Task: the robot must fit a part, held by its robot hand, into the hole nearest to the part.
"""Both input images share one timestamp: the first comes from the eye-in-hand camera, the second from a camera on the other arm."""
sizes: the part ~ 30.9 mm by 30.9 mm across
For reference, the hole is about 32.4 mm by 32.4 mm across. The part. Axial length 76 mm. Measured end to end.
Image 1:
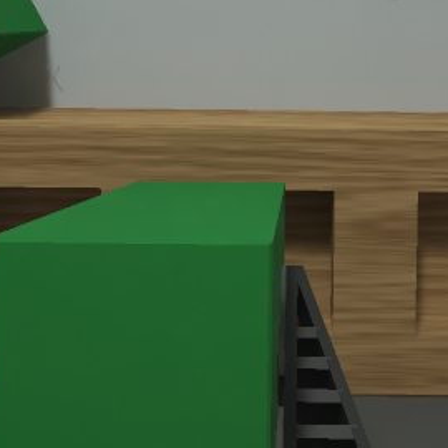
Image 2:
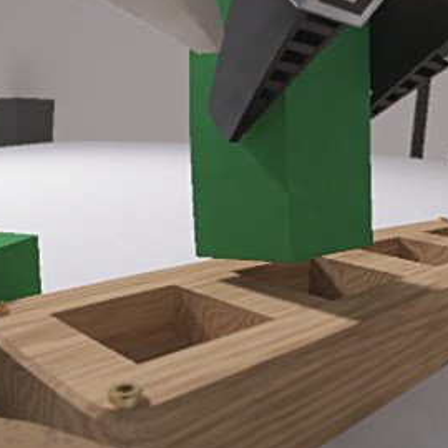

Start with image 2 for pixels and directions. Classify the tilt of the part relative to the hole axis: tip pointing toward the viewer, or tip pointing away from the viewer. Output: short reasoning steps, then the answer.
If it were straight, the part would be seen about 78° from end-on
It's seen about 83° from end-on
Its tail end leans 83 - 78 = 5° away from the viewer, so its tip points toward the viewer
Answer: toward
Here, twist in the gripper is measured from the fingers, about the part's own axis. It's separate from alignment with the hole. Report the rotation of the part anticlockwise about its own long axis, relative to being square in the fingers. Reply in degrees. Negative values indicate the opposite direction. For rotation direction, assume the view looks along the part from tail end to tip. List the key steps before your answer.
Across its tip, its midline runs from [242, 249] to [334, 253]
Square in the fingers, that would run from [242, 249] to [334, 253]
So it's rolled about 0°
Answer: 0
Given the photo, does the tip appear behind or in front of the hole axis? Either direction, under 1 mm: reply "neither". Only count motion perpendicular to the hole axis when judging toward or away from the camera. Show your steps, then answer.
Image 2: tip at [285, 251], hole at [319, 274]
Image 1: tip at [209, 257], hole at [259, 263]
Let g be the gap along the axis, d the offset away from image 2's camera, and s the offset to the right in image 2
s ≈ -9.0 mm
In image 2 it looks 4.9 mm out along the axis: 0.97 g + 0.25 d + 0.01 s = 4.9
In image 1 it looks 0.3 mm out along the axis: 0.32 g - 0.7 d + 0.63 s = 0.3
Solving: g = 6.6 mm, d = -5.5 mm
Answer: in front
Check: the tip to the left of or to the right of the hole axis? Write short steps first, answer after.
Tip at [285, 251], hole at [319, 274]
Gap along the axis ≈ 6.5 mm
Pushed straight in, it lands at [283, 277]
Its miss has a component of 35.7 px to the left
Scale that way ≈ 3.99 px/mm
Offset = 35.7 / 3.99 = 8.9 mm
Answer: left
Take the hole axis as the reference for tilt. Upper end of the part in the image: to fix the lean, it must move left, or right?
right
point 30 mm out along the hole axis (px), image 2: [328, 155]
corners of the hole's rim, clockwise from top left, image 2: [229, 271], [310, 254], [406, 276], [332, 300]
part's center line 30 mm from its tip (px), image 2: [280, 126]
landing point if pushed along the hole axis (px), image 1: [213, 247]
